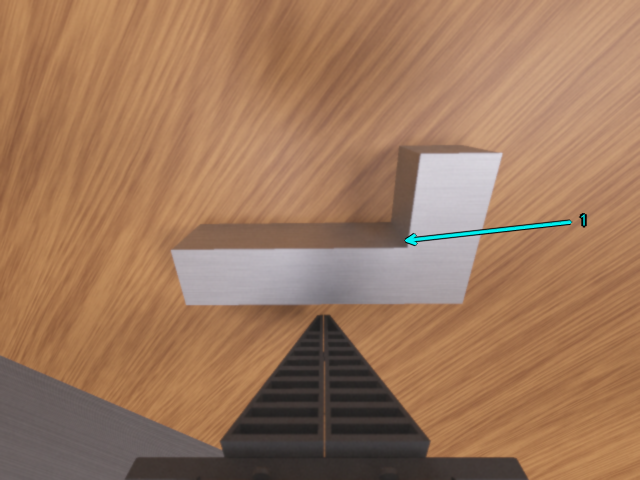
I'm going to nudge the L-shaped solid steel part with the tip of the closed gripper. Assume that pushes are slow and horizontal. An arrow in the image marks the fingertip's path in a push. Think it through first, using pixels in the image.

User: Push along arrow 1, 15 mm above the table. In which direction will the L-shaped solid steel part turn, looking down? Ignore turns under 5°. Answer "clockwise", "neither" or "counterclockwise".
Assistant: Center of mass: [346, 247]
Path: [569, 222] to [406, 240]
The line of the push goes through the center of mass.
That leaves almost no lever to turn it.
Answer: neither
